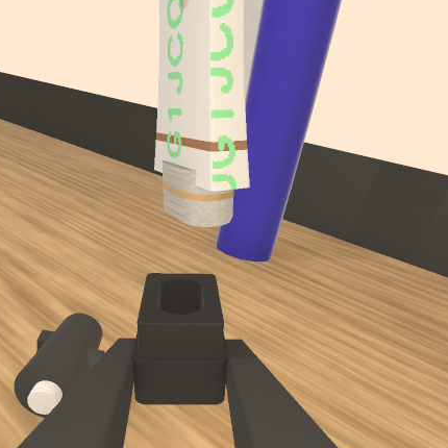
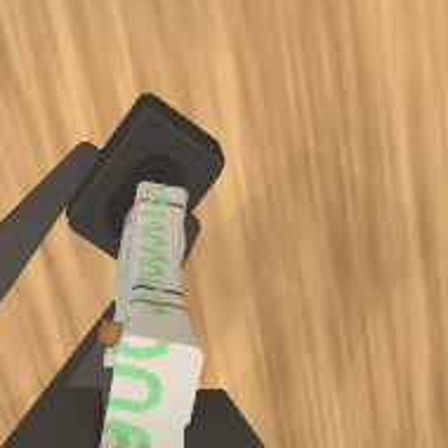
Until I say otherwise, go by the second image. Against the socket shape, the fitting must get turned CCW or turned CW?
CW

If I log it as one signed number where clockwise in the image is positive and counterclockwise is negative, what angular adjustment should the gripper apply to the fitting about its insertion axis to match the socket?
26°

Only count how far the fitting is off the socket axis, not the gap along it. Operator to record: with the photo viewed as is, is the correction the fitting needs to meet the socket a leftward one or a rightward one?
Leftward

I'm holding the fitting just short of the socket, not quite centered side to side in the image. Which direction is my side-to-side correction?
Leftward.

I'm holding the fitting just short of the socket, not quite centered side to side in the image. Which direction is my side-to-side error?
Rightward.

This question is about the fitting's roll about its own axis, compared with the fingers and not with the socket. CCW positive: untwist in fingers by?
+9°

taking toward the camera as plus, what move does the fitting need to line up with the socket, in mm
+5 mm

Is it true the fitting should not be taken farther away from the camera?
Yes

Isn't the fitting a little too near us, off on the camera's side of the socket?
No
